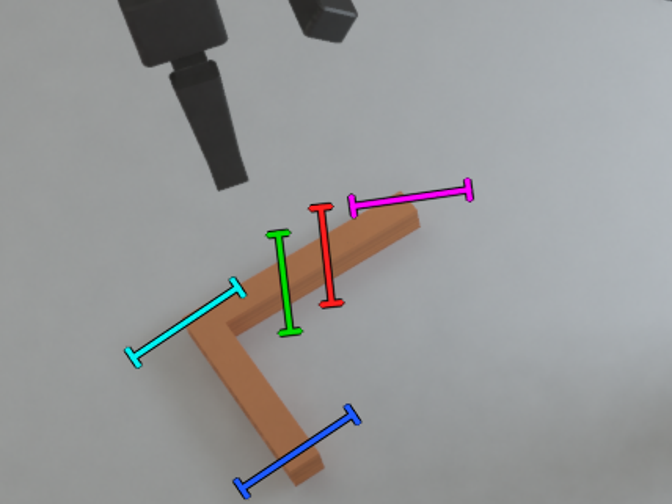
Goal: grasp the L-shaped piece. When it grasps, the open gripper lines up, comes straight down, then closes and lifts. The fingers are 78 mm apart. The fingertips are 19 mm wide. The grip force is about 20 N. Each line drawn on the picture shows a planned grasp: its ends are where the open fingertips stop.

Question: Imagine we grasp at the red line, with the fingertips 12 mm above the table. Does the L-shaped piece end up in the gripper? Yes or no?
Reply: Yes
